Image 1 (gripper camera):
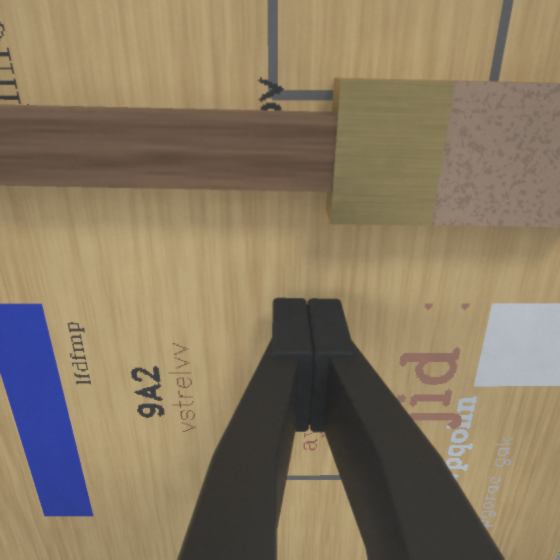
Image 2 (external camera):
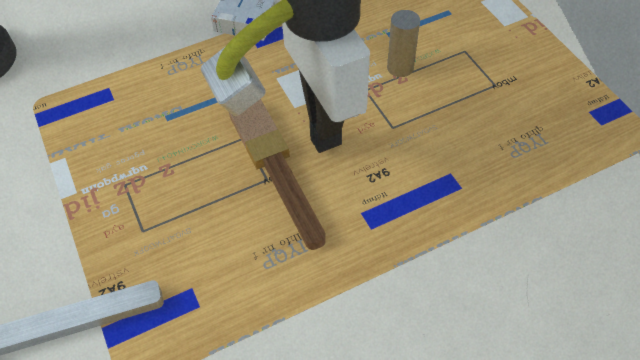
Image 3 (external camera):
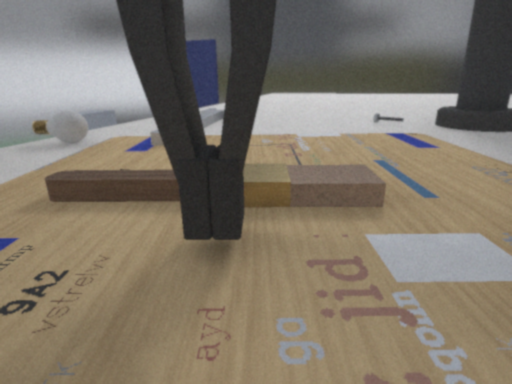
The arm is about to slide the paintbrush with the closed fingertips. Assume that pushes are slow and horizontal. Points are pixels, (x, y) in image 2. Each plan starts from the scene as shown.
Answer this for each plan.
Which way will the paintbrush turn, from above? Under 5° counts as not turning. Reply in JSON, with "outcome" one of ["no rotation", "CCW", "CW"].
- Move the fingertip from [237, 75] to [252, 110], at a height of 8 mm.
{"outcome": "no rotation"}
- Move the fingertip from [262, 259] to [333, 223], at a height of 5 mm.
{"outcome": "CCW"}
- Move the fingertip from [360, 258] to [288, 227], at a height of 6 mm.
{"outcome": "CW"}
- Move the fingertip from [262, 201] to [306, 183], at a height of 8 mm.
{"outcome": "CCW"}
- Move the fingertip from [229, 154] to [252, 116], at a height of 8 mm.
{"outcome": "CW"}
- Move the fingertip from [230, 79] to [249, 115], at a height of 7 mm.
{"outcome": "no rotation"}
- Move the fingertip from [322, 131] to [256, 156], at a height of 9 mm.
{"outcome": "CCW"}
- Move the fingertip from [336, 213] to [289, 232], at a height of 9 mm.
{"outcome": "CW"}
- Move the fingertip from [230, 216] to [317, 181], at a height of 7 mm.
{"outcome": "CCW"}
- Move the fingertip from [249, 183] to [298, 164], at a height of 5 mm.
{"outcome": "CCW"}
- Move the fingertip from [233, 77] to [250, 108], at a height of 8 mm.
{"outcome": "no rotation"}
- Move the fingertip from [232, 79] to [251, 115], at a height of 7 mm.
{"outcome": "no rotation"}
